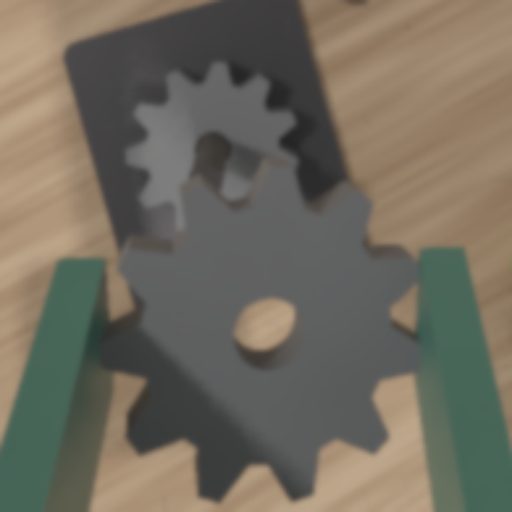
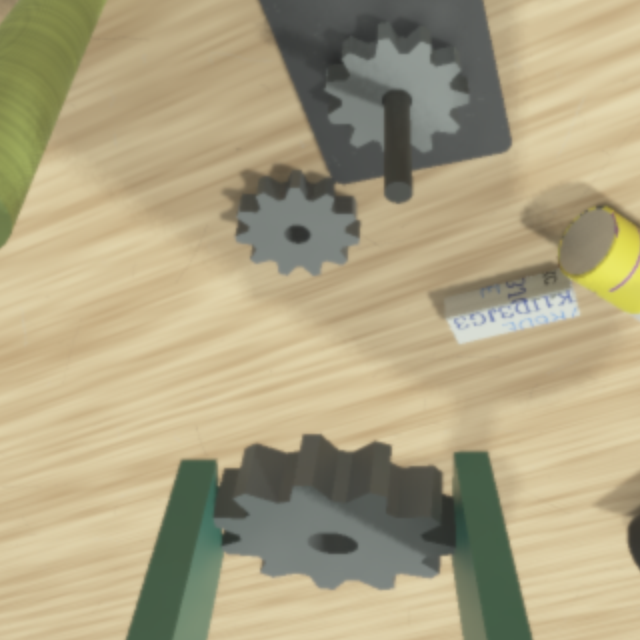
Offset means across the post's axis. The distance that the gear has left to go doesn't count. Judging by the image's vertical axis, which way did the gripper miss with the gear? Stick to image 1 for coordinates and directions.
Down

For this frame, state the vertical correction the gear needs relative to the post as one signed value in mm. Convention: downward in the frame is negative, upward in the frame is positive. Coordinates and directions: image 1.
+1.1 mm

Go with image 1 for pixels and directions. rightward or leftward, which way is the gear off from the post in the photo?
rightward

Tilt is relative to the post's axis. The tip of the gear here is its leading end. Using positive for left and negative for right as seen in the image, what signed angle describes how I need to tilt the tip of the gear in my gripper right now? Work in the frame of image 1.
-5.4°

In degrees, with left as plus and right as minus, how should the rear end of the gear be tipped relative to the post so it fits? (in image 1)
+5.4°

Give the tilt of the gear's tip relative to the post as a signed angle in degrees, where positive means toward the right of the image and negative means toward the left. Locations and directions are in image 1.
-5.4°

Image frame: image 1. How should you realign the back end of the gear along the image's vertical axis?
Tilt it down
